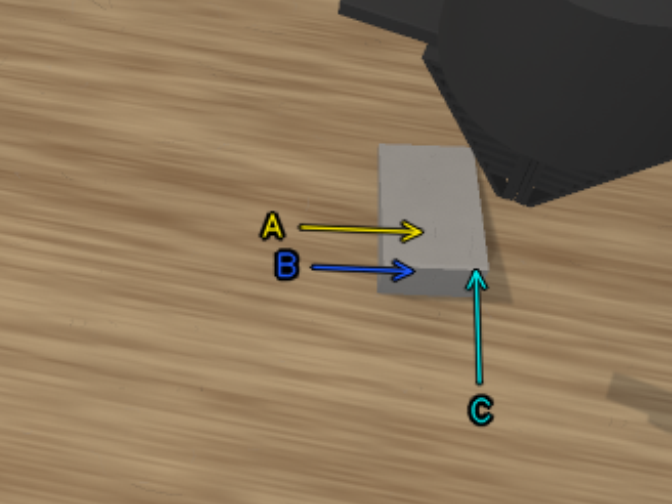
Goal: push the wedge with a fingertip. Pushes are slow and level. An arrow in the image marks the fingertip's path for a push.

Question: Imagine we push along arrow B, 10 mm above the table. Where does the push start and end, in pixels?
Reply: From (313, 267) to (411, 271)

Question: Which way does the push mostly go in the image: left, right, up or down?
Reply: right

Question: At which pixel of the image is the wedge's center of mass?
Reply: (429, 230)

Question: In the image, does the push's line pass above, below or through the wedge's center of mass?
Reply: Below it

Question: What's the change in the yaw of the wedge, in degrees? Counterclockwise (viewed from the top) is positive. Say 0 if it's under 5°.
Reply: 28
